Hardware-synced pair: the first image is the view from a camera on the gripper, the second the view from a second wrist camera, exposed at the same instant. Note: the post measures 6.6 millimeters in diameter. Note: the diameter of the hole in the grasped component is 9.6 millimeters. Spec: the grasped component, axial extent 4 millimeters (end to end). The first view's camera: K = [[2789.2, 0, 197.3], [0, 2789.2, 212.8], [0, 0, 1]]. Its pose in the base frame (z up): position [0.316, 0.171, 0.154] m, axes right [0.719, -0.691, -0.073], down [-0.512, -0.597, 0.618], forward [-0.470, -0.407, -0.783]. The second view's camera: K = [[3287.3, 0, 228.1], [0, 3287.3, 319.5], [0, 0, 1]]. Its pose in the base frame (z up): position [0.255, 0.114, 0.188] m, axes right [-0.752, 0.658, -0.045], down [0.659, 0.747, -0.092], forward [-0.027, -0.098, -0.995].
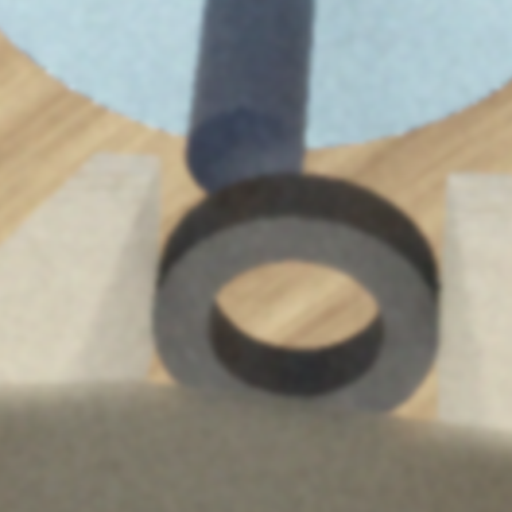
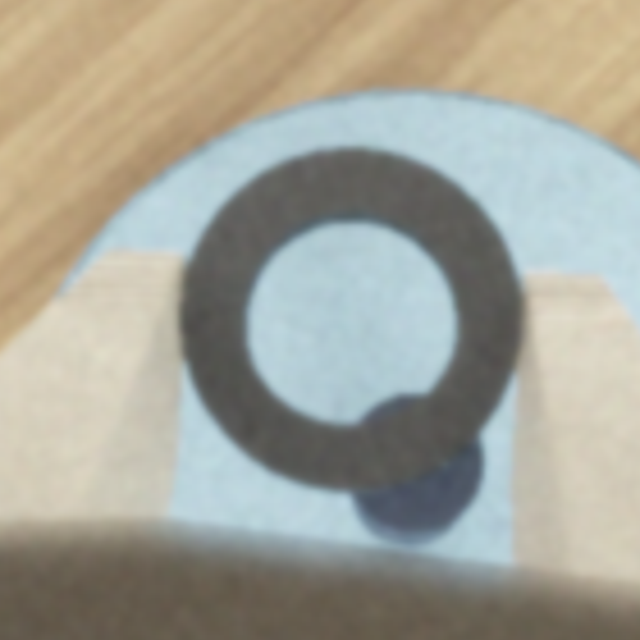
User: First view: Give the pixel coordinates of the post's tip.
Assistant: x=244, y=158

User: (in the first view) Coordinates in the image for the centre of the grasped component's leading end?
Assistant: x=298, y=281

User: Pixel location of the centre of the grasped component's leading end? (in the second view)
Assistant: x=351, y=325

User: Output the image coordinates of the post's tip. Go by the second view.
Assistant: x=415, y=462

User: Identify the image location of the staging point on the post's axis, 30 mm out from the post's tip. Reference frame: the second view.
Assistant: x=424, y=424

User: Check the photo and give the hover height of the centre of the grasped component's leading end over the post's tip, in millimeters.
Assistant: 3.0

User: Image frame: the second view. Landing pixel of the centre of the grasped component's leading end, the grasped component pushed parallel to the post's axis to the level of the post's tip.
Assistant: x=352, y=331

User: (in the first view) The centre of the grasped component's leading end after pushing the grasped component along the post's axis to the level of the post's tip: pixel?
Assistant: x=301, y=247

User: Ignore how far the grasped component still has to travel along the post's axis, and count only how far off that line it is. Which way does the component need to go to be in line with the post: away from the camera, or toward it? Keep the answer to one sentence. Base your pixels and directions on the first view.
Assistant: It needs to go toward the camera.

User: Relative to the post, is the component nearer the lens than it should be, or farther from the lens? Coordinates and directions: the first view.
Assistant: Farther

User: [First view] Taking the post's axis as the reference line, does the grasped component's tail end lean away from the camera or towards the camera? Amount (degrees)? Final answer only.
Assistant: 0°

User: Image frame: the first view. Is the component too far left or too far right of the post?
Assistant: right

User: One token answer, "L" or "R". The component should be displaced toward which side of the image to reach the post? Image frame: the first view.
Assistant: L

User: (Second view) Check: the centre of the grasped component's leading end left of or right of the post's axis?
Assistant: left
